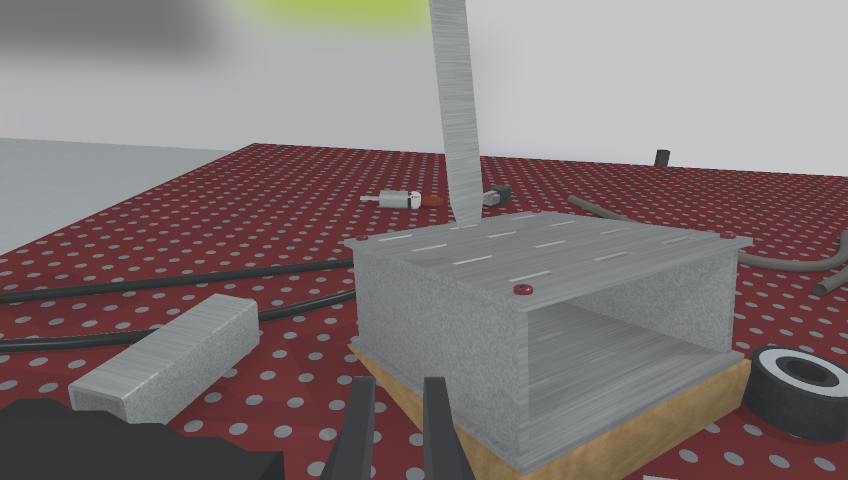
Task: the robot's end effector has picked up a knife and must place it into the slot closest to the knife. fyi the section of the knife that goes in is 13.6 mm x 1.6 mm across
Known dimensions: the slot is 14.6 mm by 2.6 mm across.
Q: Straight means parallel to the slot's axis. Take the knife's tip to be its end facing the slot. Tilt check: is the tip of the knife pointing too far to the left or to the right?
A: right
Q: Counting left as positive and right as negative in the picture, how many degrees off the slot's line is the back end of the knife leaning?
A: 4°
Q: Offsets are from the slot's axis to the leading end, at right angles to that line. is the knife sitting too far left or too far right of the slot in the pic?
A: too far left
